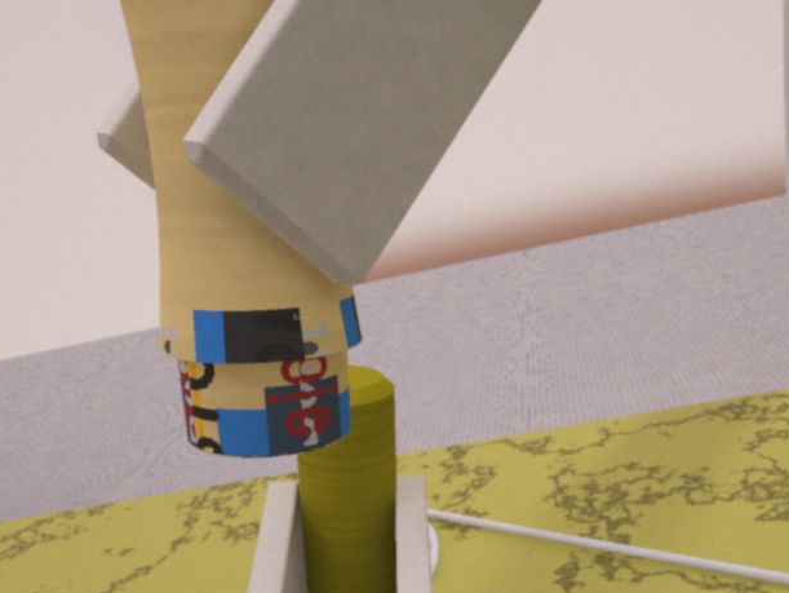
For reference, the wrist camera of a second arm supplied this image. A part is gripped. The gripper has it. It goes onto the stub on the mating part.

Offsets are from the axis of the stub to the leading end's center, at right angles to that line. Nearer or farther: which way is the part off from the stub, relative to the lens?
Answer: Nearer
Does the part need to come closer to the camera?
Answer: No.
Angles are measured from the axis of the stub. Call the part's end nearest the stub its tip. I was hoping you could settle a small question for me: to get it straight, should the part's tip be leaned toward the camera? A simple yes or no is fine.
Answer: No
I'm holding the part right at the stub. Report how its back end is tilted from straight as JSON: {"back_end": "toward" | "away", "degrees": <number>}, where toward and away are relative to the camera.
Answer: {"back_end": "away", "degrees": 4}
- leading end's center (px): (271, 431)
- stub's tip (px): (342, 376)
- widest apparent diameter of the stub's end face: 78 px
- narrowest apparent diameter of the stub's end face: 24 px
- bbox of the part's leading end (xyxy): [187, 409, 351, 458]
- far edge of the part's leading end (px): (273, 410)
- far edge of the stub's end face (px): (340, 365)
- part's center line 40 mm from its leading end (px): (241, 100)
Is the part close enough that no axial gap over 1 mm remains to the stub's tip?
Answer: yes
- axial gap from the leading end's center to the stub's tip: 1 mm
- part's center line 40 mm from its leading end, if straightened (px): (239, 99)
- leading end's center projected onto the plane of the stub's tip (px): (271, 438)
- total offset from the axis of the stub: 27 mm
